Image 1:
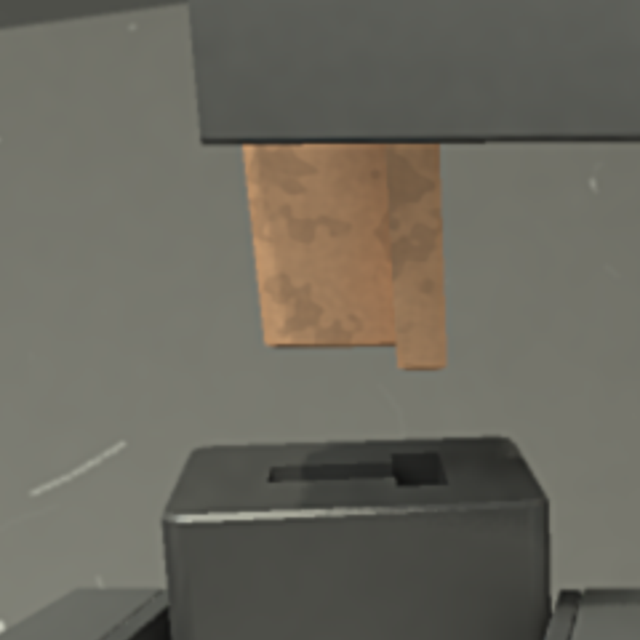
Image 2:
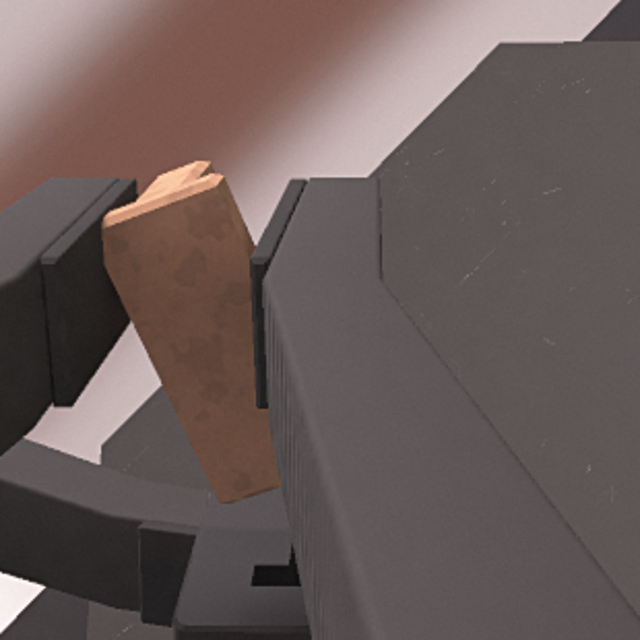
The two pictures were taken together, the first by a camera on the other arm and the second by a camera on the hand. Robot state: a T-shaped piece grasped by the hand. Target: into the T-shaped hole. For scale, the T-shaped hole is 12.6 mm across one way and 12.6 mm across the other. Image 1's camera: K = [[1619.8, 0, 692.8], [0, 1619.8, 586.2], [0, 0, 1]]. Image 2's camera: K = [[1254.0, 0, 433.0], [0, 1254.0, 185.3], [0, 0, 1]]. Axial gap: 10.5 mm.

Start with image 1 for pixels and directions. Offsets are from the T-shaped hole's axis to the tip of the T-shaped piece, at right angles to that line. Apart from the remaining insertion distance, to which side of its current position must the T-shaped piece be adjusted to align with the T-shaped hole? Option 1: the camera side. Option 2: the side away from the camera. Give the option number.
2
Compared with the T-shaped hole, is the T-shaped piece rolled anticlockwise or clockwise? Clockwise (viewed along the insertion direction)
clockwise
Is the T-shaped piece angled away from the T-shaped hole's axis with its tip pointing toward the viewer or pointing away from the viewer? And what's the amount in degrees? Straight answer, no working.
away, 22°
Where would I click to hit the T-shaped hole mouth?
(357, 470)
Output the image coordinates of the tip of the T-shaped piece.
(357, 332)
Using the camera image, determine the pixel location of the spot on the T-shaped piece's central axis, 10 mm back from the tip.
(348, 200)
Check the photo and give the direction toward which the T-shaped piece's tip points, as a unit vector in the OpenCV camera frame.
[-0.06, 0.79, 0.61]
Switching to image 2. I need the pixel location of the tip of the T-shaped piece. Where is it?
(292, 457)
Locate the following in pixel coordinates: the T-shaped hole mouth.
(320, 549)
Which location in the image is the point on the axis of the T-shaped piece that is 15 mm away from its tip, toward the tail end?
(230, 323)
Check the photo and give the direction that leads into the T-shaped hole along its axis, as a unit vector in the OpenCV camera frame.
[-0.02, 0.96, 0.27]
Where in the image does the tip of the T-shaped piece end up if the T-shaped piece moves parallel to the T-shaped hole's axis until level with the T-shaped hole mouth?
(292, 552)
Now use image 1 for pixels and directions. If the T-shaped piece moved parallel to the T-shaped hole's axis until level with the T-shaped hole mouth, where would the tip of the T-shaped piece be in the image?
(365, 478)
